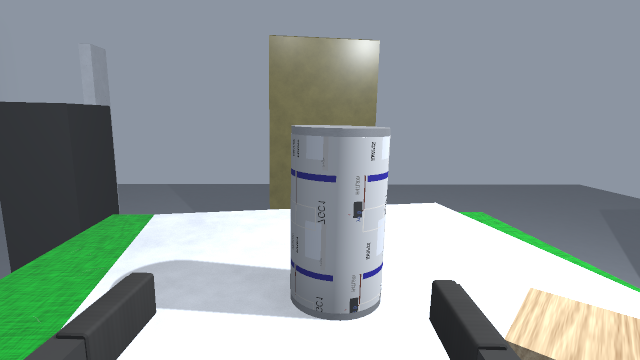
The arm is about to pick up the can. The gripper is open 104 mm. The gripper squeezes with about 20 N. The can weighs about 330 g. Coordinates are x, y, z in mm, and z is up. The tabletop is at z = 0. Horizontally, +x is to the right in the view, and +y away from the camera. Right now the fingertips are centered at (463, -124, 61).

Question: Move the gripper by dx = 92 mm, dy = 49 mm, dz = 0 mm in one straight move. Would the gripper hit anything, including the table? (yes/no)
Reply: no

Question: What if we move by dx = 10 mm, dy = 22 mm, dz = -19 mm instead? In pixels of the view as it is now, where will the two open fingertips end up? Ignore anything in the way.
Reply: (202, 308) and (433, 314)

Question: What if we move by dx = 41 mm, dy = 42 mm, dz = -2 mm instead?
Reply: (277, 255) and (485, 260)

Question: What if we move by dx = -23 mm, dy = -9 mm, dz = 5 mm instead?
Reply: (76, 291) and (372, 299)
